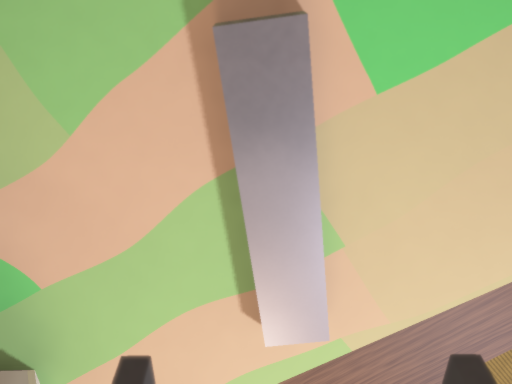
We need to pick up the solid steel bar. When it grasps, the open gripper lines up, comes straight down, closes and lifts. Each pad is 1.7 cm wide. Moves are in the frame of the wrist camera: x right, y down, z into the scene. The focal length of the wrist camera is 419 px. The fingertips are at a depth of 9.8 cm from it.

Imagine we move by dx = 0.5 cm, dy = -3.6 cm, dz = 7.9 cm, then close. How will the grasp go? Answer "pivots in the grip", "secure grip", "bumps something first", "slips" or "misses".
secure grip

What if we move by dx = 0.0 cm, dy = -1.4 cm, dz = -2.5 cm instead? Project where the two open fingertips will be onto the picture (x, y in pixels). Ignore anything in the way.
(123, 355) and (502, 354)
